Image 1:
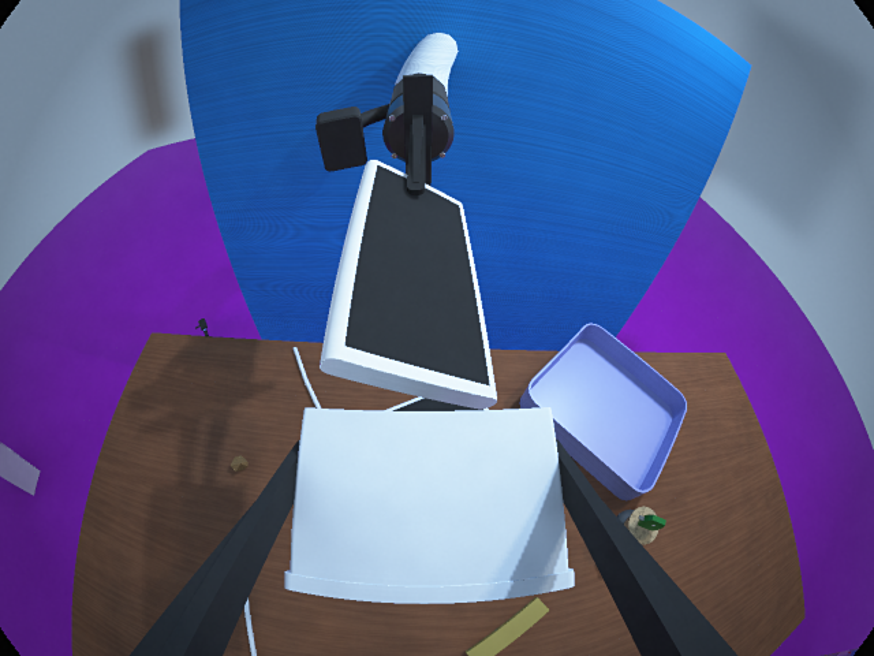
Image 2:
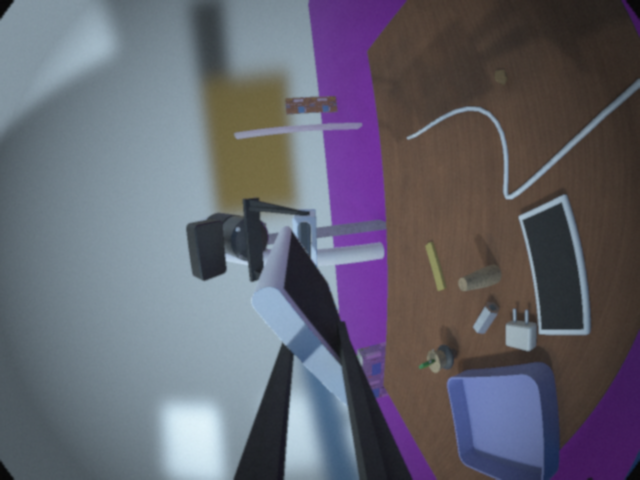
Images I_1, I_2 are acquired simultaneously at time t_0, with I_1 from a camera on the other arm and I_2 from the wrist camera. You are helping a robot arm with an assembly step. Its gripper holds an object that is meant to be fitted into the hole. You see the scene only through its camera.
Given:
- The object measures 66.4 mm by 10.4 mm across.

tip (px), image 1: (417, 388)
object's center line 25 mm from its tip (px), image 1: (416, 328)
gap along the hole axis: 11.3 mm
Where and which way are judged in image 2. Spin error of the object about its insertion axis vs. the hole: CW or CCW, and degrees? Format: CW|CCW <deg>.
CCW 31
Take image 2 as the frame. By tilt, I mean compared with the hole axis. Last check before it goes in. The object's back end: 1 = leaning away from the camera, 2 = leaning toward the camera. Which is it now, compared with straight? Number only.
2
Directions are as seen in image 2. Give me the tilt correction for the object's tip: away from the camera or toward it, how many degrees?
Toward the camera, 2°
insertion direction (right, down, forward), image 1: [0.02, 0.84, -0.55]
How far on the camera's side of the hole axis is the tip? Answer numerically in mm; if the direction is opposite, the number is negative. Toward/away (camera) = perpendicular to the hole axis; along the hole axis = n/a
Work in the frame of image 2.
3.2
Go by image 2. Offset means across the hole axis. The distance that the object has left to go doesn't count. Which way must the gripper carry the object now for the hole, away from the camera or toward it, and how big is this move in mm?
Away from the camera, 3.2 mm.
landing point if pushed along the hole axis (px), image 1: (417, 421)
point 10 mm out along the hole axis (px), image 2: (305, 262)
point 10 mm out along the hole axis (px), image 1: (427, 392)
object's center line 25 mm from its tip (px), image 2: (305, 268)
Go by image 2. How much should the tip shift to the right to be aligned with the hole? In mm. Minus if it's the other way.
0.4
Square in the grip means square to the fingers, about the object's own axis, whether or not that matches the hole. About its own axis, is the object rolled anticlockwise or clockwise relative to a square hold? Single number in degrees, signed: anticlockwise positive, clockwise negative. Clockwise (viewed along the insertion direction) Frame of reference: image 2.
32
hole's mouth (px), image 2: (305, 258)
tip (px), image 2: (304, 259)
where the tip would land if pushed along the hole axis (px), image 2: (305, 255)
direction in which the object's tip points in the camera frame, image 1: [0.05, 0.80, -0.60]
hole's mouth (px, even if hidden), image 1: (427, 421)
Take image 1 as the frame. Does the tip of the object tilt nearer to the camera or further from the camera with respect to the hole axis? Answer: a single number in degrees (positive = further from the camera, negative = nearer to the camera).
-4
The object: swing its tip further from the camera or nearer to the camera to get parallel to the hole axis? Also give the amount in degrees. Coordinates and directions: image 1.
4° further
